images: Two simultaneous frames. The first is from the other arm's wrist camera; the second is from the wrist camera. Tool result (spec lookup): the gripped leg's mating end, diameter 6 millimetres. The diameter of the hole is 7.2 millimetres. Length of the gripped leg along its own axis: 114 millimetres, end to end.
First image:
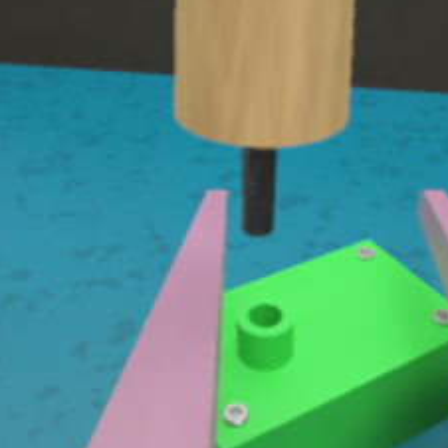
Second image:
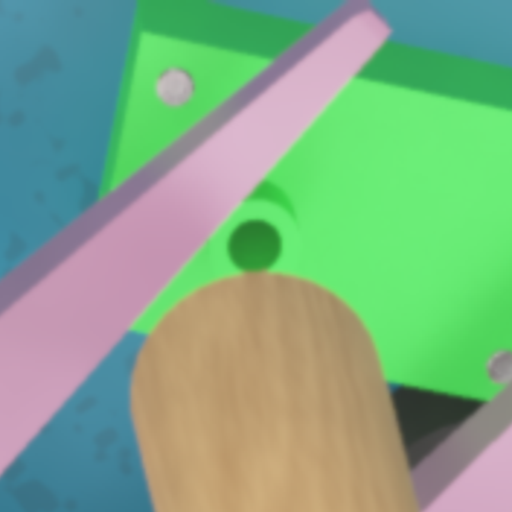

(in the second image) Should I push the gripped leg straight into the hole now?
Not yet. Tilt the gripped leg's rear end 2 deg left, pivoting on its leading end. Move the gripped leg 0.35 cm right and 0.08 cm towards the camera. Then push it straight in.
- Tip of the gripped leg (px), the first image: (257, 229)
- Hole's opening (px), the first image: (265, 315)
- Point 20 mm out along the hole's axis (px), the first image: (265, 234)
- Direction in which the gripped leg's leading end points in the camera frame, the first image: [-0.02, 0.87, 0.50]
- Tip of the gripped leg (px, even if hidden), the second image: (238, 321)
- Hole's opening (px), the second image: (254, 246)
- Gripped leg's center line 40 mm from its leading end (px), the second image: (273, 462)
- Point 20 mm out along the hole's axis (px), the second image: (264, 299)
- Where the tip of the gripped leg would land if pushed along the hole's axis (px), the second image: (228, 257)
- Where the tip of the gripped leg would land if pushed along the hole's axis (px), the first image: (258, 326)
